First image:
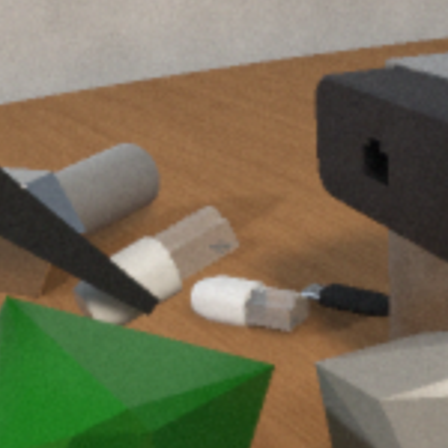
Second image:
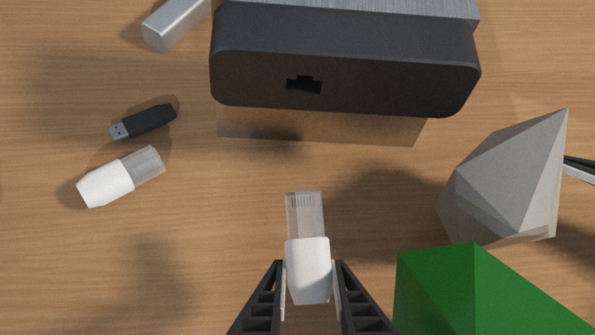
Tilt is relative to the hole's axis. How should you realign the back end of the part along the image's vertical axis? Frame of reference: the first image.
Tilt it up
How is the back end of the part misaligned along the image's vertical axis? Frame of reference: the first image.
Tilted down
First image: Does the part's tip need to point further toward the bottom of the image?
Yes
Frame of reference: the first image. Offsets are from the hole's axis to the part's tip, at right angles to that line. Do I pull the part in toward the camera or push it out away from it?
Pull it in toward the camera, 2.5 mm.
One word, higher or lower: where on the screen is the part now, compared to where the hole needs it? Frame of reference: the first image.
lower
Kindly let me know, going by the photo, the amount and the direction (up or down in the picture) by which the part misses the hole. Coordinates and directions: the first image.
Down, 8.2 mm
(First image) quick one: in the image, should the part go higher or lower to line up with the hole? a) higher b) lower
a
